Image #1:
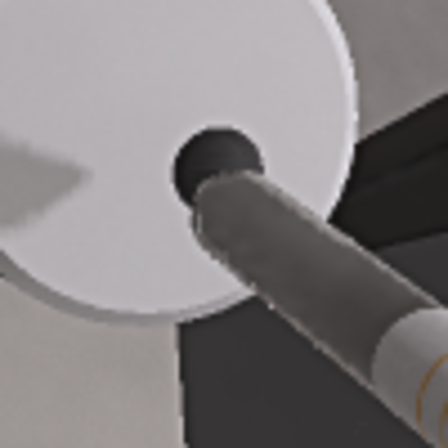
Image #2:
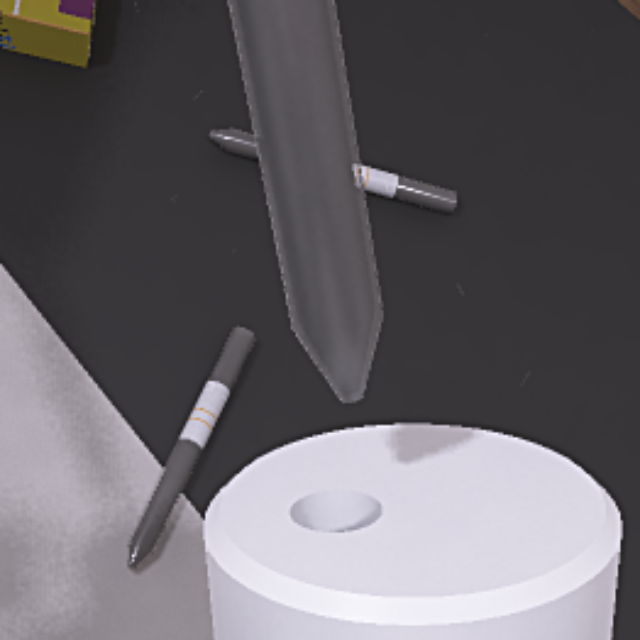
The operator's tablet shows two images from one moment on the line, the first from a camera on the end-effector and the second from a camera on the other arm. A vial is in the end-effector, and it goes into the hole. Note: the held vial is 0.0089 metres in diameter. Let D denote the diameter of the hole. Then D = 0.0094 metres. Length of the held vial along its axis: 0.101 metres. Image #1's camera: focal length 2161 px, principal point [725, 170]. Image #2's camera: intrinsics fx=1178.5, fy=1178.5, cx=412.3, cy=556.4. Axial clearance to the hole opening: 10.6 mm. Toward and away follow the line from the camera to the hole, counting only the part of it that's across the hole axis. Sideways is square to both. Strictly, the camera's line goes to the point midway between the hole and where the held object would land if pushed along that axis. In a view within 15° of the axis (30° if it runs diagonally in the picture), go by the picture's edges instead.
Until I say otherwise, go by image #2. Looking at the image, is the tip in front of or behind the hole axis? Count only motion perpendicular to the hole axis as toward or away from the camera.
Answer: Behind
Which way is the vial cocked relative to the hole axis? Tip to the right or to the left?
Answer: Right
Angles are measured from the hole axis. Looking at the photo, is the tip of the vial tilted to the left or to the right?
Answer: To the right.
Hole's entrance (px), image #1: [218, 172]
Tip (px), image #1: [207, 192]
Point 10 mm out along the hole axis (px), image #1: [246, 187]
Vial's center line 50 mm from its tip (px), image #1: [423, 361]
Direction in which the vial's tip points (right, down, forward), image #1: [-0.53, -0.26, 0.81]
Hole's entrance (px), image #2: [336, 510]
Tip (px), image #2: [351, 398]
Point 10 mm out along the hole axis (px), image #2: [333, 418]
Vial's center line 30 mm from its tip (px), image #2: [295, 78]
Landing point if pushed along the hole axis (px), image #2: [354, 494]
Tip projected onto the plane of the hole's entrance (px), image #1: [179, 176]
